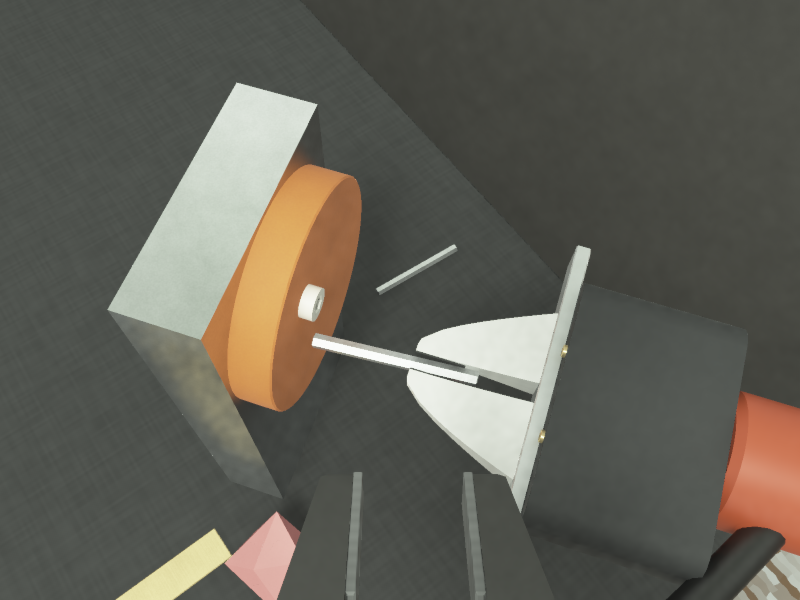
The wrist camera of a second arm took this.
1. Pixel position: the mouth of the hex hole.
x=318, y=304

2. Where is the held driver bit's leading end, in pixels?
x=313, y=340

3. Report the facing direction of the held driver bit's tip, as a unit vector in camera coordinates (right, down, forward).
[-0.97, -0.22, 0.10]

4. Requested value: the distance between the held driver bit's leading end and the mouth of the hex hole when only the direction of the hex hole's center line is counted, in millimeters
2.4

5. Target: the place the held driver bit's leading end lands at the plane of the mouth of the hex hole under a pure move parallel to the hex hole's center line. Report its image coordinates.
x=307, y=338

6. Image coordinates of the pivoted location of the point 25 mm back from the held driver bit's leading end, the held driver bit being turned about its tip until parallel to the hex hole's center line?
x=372, y=358

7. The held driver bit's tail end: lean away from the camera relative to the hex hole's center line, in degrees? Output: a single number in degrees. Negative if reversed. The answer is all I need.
1

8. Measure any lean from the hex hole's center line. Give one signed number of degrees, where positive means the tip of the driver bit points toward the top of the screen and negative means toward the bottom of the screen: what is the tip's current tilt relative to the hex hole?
-4

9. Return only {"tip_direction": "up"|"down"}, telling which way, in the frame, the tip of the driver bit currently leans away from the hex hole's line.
{"tip_direction": "down"}

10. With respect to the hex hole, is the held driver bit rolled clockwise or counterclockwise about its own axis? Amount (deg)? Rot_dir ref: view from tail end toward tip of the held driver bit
Unclear from this view: probably between 12° clockwise and 19° counterclockwise. I'd look again from closer, or from another side.
